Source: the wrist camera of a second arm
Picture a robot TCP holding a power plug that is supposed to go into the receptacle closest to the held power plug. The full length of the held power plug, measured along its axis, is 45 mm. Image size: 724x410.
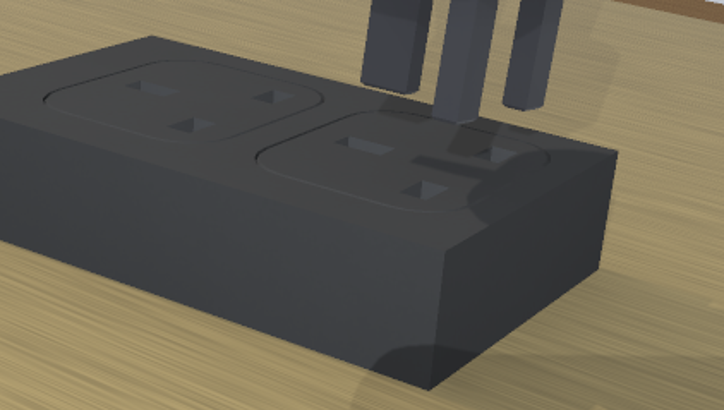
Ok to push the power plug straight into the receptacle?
No. Swing the power plug's top 3 deg left and 6 deg toward the camera, pivoting on its tip. Move the power plug 3.1 mm left and 1.7 mm away from the camera. Then guide it straight in.
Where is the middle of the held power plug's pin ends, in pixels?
[432, 100]
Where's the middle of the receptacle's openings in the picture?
[406, 156]
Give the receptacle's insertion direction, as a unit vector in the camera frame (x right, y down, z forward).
[-0.07, 0.88, 0.48]
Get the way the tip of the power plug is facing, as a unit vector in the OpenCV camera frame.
[-0.14, 0.92, 0.38]
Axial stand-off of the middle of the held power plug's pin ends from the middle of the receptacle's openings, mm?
9.5 mm
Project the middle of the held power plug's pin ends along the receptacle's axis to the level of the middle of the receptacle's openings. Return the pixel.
[426, 162]
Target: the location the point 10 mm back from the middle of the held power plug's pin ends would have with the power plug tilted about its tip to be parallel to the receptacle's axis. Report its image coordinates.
[439, 31]
